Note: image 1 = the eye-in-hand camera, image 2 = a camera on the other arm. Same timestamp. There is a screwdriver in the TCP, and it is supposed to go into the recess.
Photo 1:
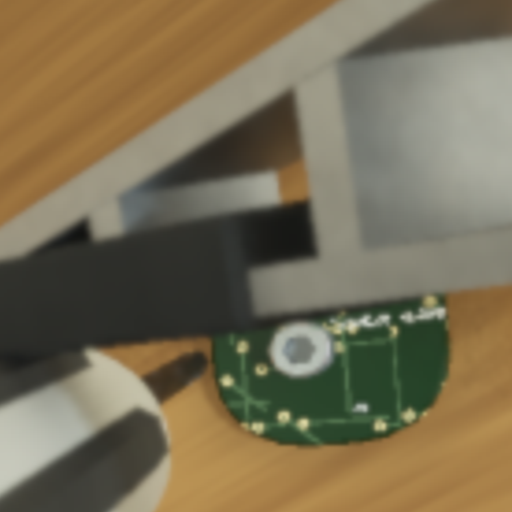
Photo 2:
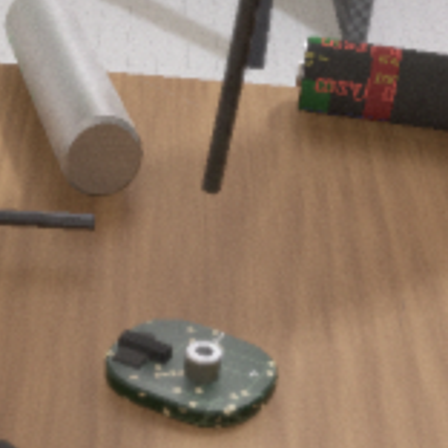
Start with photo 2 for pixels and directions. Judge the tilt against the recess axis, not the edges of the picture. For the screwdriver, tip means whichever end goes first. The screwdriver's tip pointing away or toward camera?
toward
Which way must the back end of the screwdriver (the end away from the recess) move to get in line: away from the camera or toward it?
Toward it
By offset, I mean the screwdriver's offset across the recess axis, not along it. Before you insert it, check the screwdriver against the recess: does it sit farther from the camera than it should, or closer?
Closer
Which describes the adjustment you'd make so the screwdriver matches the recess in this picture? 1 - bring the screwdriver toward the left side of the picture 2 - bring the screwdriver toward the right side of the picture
2
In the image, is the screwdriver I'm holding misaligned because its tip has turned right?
No
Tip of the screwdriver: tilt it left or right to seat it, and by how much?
Right by 5°
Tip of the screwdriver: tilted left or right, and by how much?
Left by 5°
